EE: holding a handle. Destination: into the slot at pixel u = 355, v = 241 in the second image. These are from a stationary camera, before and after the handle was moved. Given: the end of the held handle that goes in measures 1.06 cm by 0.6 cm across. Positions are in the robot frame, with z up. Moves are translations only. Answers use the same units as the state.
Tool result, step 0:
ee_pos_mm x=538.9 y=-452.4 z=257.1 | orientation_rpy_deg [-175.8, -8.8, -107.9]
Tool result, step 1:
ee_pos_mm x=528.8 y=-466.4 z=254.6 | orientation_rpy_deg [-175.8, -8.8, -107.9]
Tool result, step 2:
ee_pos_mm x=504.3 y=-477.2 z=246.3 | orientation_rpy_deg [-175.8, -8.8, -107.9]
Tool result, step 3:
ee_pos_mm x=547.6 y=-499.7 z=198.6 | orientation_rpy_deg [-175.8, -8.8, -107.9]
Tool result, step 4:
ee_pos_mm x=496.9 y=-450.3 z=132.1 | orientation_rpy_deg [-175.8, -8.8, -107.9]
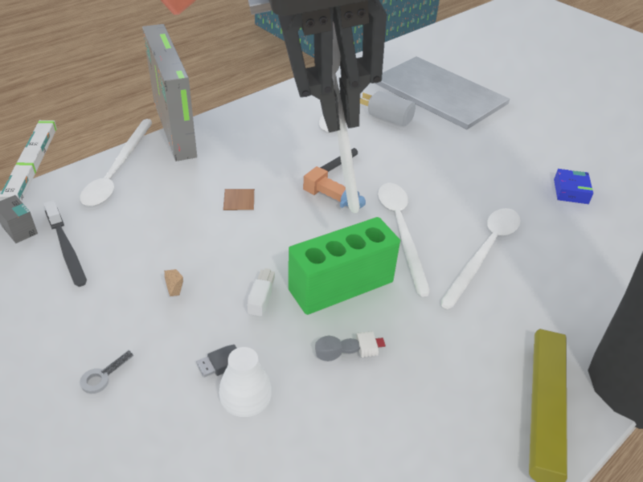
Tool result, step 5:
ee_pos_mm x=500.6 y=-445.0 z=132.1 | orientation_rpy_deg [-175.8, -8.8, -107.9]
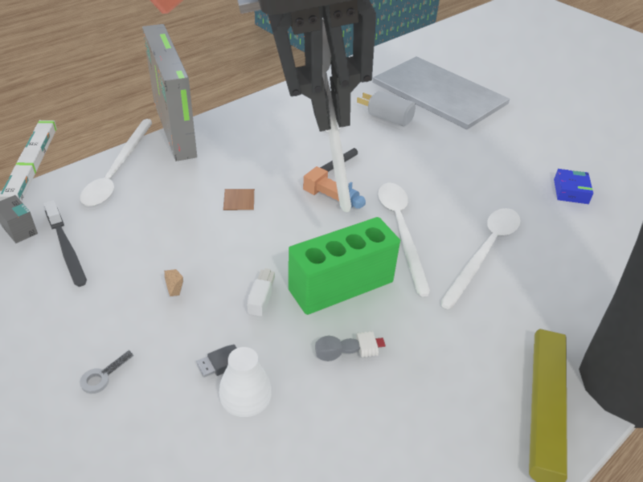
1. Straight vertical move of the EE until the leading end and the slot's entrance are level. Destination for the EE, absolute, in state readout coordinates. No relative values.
x=500.6 y=-445.0 z=113.6

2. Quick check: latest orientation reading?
[-175.8, -8.8, -107.9]
